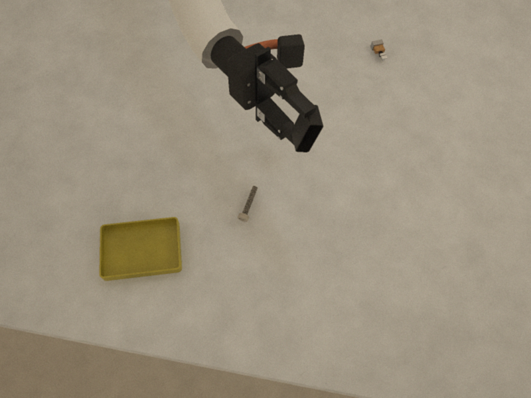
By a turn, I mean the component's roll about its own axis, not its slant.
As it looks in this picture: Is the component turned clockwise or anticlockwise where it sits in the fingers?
clockwise
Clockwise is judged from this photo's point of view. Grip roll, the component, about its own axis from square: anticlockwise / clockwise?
clockwise
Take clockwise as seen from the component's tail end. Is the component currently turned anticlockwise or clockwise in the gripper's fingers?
anticlockwise
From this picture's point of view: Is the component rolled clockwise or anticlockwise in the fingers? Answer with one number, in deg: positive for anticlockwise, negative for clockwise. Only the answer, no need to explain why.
-16
